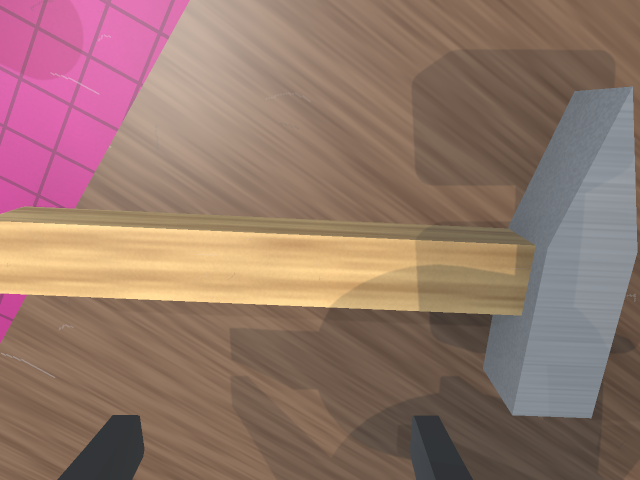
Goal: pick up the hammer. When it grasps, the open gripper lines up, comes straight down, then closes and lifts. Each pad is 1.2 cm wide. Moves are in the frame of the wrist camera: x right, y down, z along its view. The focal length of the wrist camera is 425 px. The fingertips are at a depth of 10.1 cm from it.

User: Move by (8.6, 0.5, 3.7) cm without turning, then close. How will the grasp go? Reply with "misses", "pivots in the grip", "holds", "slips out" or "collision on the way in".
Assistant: holds
